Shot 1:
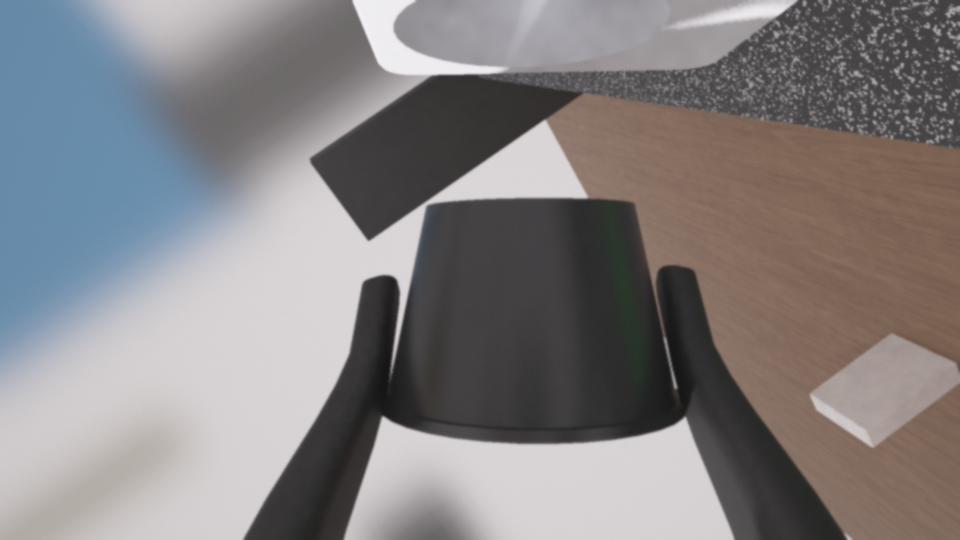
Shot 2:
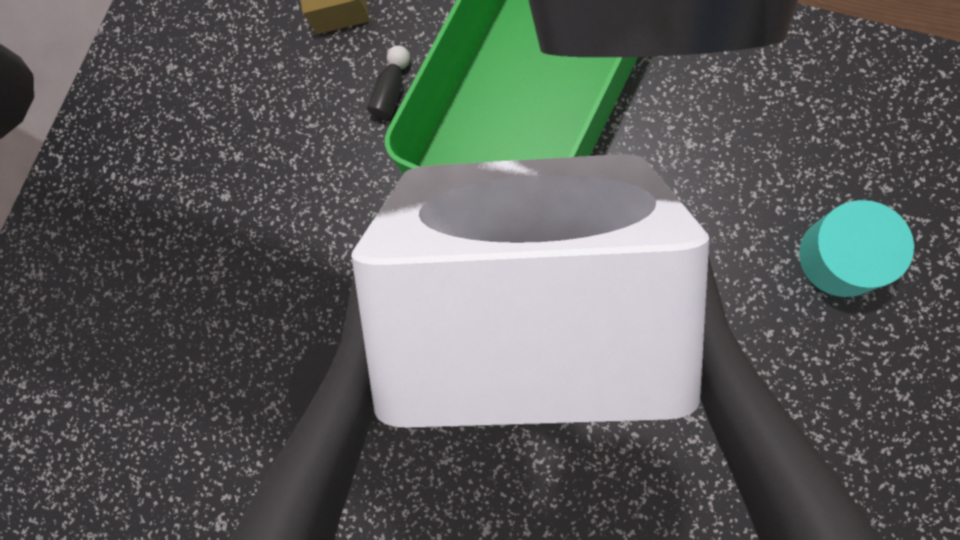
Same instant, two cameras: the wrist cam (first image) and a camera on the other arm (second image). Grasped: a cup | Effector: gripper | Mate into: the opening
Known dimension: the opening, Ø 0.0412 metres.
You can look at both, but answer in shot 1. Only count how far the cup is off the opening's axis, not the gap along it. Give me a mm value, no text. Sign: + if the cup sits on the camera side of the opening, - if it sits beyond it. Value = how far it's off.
-20.9
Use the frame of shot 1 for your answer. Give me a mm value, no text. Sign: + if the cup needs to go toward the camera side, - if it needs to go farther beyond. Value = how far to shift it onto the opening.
20.9
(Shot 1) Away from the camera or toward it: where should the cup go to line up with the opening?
Toward it
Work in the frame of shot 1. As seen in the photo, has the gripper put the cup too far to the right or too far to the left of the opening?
It has put it too far to the left.
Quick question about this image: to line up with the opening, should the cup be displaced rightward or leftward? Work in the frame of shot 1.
It should be displaced rightward.
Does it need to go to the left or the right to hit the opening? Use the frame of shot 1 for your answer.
right
